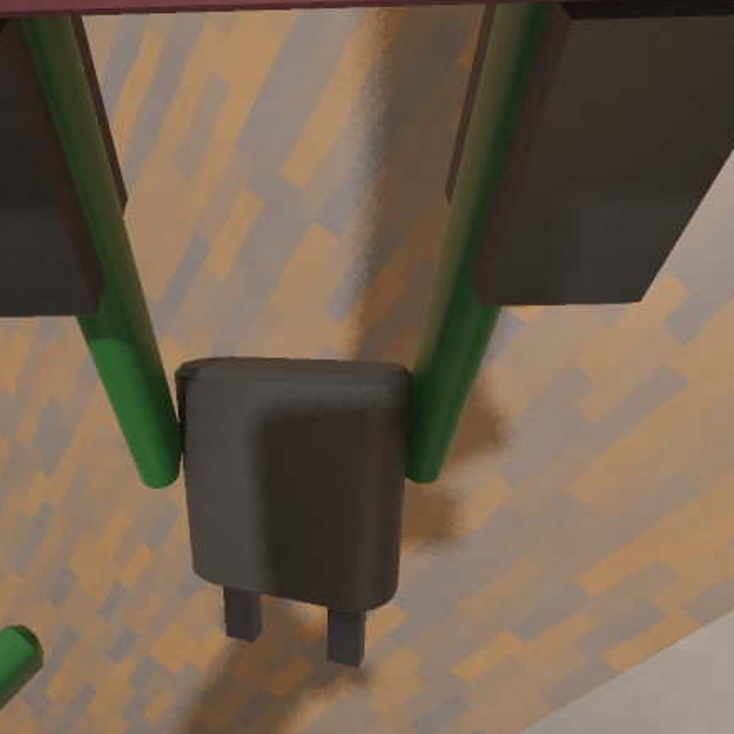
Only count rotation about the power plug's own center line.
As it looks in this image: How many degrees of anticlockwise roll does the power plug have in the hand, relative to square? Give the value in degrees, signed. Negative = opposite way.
-22.7
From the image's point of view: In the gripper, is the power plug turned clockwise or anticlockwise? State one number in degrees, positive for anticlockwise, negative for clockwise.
-22.7
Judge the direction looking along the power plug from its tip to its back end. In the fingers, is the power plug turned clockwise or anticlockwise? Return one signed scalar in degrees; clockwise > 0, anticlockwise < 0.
-22.7
